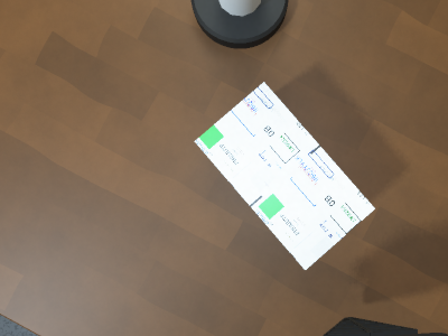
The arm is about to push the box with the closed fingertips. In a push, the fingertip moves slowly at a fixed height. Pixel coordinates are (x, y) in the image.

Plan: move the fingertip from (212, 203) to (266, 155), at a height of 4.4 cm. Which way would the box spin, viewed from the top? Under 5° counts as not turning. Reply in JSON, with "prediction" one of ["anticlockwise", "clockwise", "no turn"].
{"prediction": "clockwise"}
